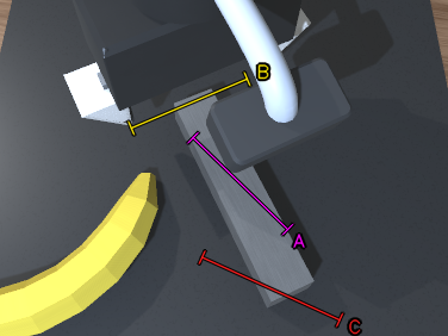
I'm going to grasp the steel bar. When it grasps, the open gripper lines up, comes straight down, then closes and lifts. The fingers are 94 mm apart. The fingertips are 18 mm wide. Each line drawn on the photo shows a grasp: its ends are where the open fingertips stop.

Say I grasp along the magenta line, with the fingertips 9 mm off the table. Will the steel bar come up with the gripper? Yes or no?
No
